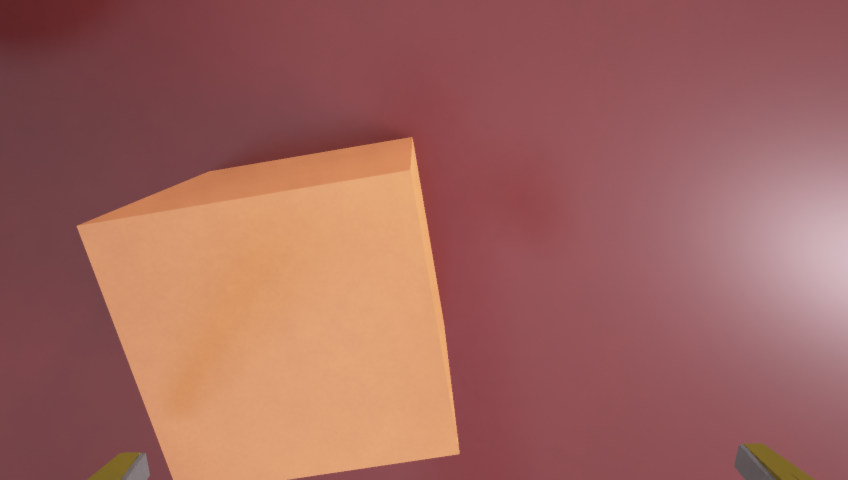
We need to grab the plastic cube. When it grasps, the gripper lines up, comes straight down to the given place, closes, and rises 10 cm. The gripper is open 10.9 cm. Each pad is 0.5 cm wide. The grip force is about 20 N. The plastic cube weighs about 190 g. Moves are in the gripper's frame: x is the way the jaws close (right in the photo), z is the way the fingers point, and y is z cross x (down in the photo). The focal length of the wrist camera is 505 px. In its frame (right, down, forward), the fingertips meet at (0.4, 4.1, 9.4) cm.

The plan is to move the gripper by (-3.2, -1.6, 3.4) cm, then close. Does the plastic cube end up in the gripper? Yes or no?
Yes
